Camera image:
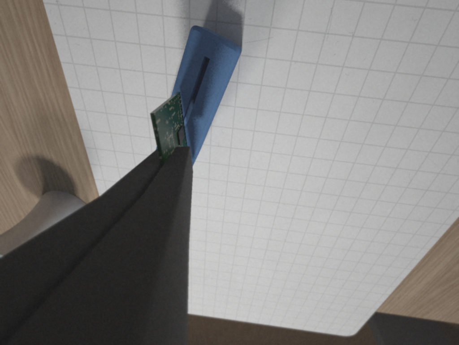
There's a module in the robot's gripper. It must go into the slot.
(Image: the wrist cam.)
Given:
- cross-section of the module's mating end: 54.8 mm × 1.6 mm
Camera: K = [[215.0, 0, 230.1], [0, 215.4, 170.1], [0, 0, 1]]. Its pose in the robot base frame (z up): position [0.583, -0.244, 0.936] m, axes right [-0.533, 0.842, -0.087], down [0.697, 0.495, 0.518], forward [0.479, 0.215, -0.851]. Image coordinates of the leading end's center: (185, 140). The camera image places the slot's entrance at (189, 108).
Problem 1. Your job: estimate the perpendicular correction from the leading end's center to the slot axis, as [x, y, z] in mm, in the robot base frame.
[-17.3, -6.6, 0.0]
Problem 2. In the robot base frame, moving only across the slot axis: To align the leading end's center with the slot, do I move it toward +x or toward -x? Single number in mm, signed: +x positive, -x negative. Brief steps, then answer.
Move to the right ≈ 3.7 mm, along [-0.54, 0.84, 0.00]
Move toward the bottom of the picture ≈ -18.1 mm, along [0.84, 0.54, 0.00]
x: 3.7 × -0.54 + -18.1 × 0.84 = -17.2 mm
=> -17.2
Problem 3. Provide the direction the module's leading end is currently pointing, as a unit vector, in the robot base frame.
[0.11, -0.07, -0.99]
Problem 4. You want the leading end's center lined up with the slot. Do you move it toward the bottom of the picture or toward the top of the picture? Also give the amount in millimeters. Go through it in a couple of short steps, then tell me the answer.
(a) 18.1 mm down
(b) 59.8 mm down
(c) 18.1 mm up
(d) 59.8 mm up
Leading end at (185, 140), slot at (189, 108)
Gap along the axis ≈ 3.0 mm
Pushed straight in, it lands at (186, 138)
Its miss has a component of 30.1 px toward the bottom of the picture
Scale that way ≈ 1.66 px/mm
Offset = 30.1 / 1.66 = 18.1 mm
=> c
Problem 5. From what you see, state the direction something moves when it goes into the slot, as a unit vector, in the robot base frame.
[0.00, 0.00, -1.00]
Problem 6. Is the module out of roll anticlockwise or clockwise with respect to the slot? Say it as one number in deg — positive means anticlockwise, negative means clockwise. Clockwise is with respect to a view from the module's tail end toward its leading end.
+26
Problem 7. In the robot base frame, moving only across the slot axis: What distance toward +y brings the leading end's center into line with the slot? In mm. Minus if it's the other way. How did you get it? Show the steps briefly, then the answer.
Move to the right ≈ 3.7 mm, along [-0.54, 0.84, 0.00]
Move toward the bottom of the picture ≈ -18.1 mm, along [0.84, 0.54, 0.00]
y: 3.7 × 0.84 + -18.1 × 0.54 = -6.7 mm
=> -6.7
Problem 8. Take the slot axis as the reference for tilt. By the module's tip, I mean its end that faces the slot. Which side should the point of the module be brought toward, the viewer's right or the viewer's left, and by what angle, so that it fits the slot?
The viewer's right, 7°
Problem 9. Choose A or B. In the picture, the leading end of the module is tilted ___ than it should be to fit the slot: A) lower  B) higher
A
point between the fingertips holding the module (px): (176, 159)
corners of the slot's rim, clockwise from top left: (204, 56), (210, 58), (177, 149), (173, 147)
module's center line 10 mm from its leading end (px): (182, 146)
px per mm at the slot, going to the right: 1.7
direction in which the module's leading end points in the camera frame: [-0.03, -0.47, 0.88]
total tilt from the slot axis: 7°
